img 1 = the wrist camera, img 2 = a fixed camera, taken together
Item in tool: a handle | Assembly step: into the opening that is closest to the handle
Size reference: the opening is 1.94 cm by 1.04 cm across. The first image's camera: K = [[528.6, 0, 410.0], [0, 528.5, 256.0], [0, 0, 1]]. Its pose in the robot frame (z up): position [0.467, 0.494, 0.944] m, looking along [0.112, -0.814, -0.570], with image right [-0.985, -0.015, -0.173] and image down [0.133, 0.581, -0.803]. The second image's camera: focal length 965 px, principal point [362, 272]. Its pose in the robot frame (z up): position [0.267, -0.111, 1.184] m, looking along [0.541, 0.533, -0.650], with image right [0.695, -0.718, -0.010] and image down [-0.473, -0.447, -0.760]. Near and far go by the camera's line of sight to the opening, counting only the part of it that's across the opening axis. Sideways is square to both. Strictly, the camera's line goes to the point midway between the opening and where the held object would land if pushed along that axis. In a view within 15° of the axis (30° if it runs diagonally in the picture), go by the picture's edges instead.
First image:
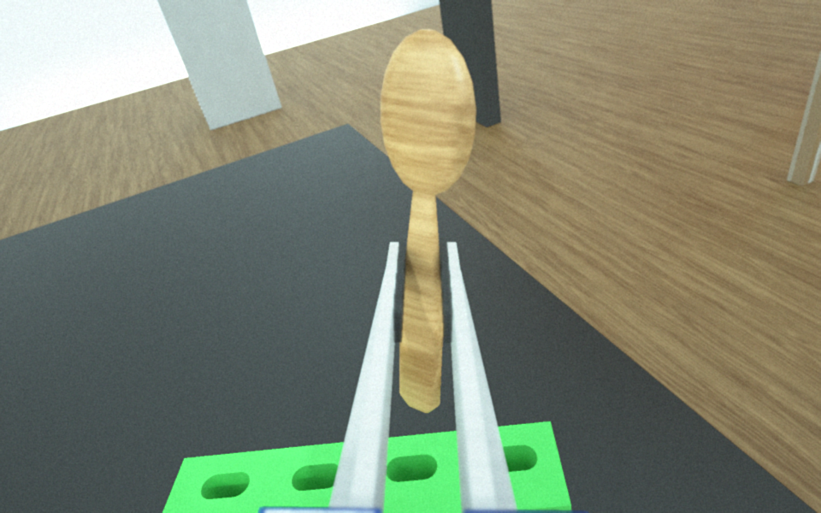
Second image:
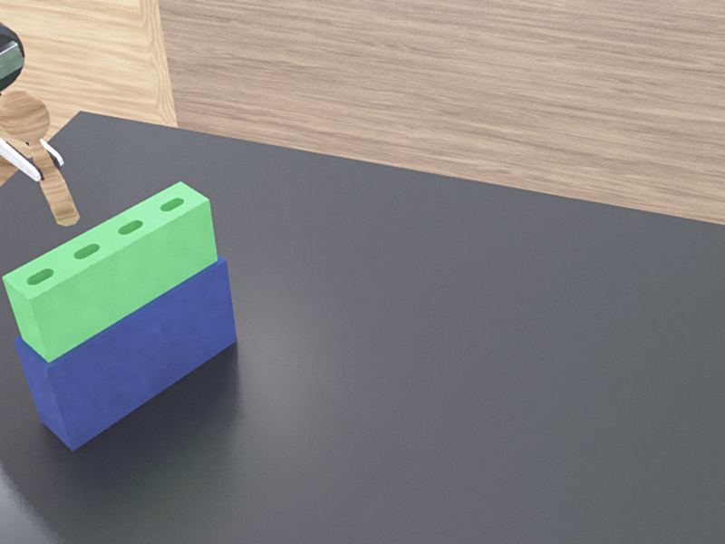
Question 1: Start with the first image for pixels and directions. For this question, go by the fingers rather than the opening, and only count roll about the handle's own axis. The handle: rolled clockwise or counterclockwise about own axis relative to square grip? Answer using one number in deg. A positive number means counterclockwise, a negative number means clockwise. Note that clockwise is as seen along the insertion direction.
-29

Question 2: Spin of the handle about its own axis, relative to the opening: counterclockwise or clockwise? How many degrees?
Clockwise, 29°

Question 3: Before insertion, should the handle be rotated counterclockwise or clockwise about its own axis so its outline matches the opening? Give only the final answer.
Counterclockwise

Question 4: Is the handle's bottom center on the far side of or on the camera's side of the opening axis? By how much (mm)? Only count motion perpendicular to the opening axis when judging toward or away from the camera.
Far side, 1.0 mm

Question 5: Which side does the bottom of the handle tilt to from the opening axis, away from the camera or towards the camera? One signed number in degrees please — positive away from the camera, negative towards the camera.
-6
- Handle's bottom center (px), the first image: [419, 406]
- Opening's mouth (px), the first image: [411, 467]
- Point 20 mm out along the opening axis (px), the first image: [401, 434]
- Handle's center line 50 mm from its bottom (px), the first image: [422, 278]
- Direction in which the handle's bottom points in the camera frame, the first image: [-0.01, 0.89, 0.46]
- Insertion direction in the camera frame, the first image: [0.17, 0.80, 0.57]
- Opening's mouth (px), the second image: [86, 251]
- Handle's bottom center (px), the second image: [69, 223]
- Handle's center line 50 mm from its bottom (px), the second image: [47, 171]
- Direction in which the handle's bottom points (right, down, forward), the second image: [0.03, 0.59, 0.81]
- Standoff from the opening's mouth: 30.4 mm
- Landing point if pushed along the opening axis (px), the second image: [79, 258]
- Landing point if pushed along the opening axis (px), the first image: [432, 458]

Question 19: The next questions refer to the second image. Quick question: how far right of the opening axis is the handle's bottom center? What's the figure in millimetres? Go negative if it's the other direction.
-6.0

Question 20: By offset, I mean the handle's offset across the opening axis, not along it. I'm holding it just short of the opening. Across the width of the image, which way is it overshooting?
To the left.
